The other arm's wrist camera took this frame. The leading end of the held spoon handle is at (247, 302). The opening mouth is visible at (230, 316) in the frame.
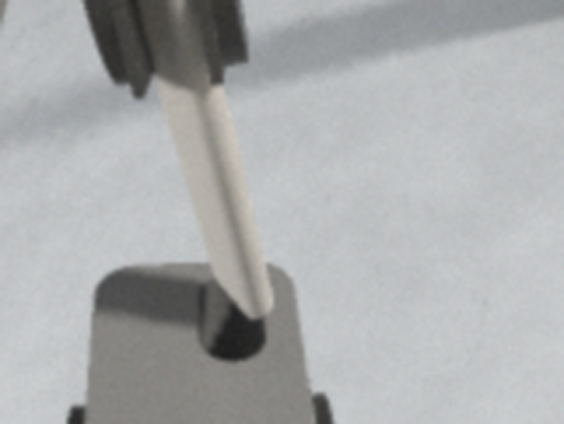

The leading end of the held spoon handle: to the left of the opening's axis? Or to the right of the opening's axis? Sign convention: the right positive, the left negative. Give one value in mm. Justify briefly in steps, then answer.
Leading end at (247, 302), opening at (230, 316)
Gap along the axis ≈ 2.6 mm
Pushed straight in, it lands at (246, 313)
Its miss has a component of 16.0 px to the right
Scale that way ≈ 6.5 px/mm
Offset = 16.0 / 6.5 = 2.5 mm
Answer: 2.5
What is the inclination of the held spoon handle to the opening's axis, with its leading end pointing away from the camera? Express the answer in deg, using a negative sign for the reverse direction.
8
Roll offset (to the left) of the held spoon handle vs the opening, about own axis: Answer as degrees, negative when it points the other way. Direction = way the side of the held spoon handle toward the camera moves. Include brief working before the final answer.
Across its leading end, its midline runs from (240, 306) to (254, 297)
Matched to the opening, that would run from (238, 303) to (255, 300)
So it's rolled about 30° to the right
Answer: -30
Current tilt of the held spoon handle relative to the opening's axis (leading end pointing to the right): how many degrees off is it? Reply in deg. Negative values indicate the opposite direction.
10
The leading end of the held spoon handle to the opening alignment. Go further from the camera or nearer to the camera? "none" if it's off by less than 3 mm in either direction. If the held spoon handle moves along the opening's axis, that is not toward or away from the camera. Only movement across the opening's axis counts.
none
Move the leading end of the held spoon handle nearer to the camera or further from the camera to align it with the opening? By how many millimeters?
0.6 mm nearer
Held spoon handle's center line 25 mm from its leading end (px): (217, 189)
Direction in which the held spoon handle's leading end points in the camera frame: [0.15, 0.54, 0.82]
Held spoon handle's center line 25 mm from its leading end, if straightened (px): (249, 169)
